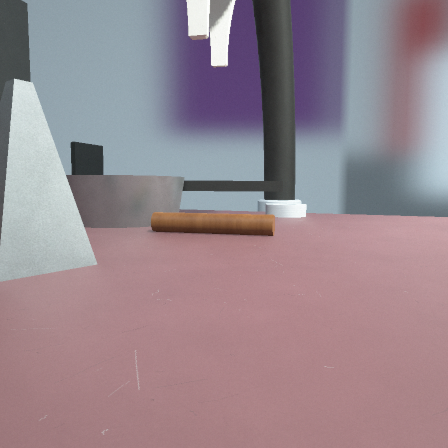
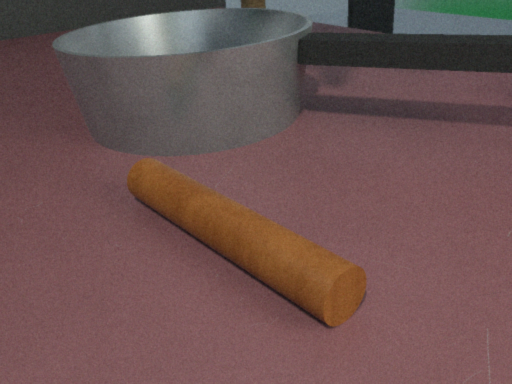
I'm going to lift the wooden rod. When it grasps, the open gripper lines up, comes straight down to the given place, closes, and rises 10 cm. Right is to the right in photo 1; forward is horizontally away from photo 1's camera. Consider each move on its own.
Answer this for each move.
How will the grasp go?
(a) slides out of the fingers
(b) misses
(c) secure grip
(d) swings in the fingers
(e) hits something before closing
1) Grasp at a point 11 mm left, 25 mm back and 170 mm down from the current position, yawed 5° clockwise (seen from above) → c
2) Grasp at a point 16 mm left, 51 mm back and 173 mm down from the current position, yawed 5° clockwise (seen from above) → e
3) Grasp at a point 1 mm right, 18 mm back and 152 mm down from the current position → b
